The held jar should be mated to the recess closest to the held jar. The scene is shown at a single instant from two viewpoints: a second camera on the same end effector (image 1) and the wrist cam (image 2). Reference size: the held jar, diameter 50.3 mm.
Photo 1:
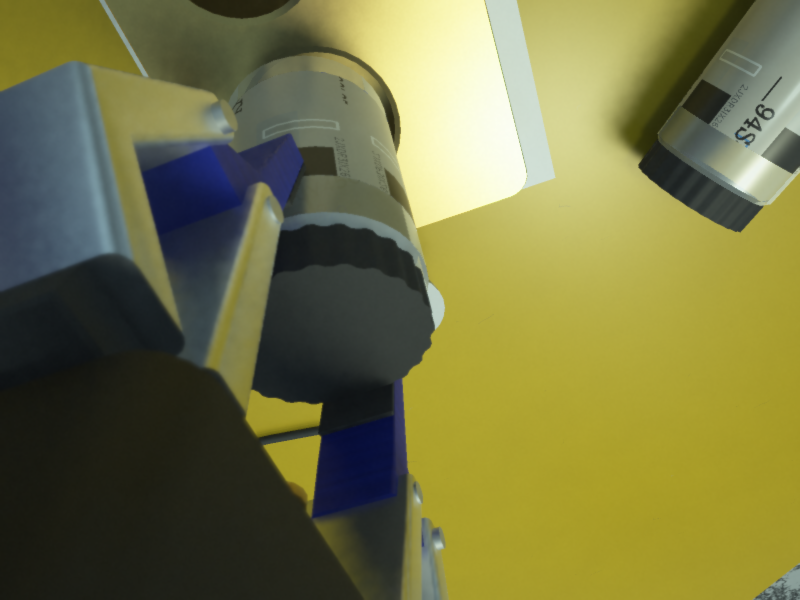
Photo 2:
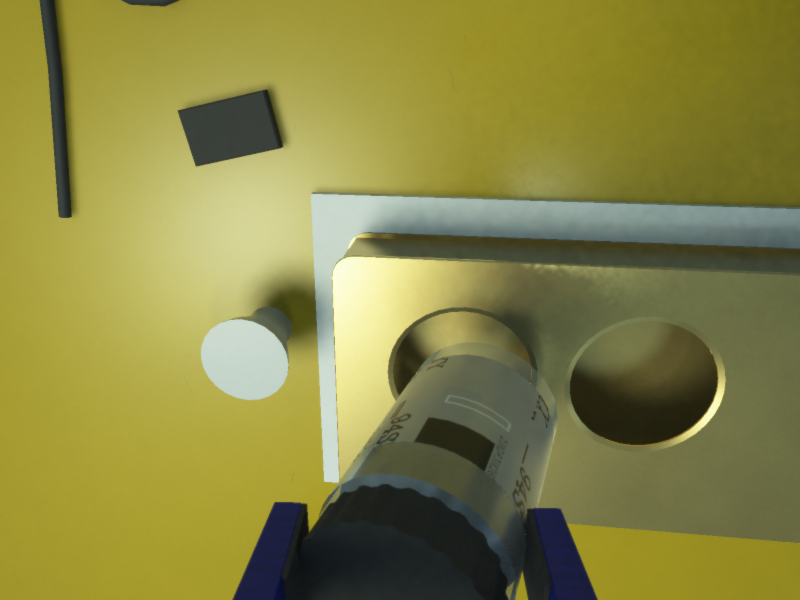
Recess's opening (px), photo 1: (321, 131)
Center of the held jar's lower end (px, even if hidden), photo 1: (307, 130)
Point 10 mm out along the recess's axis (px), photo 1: (319, 141)
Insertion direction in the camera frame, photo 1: [-0.05, -0.56, 0.83]
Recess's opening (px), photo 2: (461, 376)
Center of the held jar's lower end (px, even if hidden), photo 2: (482, 406)
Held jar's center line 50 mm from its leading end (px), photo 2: (438, 502)
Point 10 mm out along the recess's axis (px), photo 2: (461, 389)
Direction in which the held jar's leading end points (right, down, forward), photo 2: [0.36, -0.36, 0.86]
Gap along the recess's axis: 20.7 mm
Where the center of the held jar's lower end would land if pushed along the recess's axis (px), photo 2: (481, 377)
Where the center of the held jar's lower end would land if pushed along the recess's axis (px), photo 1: (311, 111)
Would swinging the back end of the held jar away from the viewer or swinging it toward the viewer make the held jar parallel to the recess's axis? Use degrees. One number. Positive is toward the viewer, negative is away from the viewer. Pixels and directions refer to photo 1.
11
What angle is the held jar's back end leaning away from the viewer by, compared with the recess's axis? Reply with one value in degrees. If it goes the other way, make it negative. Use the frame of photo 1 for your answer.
11
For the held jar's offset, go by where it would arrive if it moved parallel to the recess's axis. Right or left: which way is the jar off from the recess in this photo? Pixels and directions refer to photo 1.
It's off to the left.
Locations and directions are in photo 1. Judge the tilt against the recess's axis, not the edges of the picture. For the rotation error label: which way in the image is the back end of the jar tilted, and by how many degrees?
Right, 10°
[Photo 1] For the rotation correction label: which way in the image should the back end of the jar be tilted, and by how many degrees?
Left, 10°
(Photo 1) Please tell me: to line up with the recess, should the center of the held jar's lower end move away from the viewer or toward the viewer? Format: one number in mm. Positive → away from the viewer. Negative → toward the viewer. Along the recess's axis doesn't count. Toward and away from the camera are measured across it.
6.1
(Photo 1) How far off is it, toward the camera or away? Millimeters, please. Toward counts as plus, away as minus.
+6.1 mm
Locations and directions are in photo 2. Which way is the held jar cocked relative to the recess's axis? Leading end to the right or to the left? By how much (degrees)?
Right, 15°
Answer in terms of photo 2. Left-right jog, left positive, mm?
7.5 mm
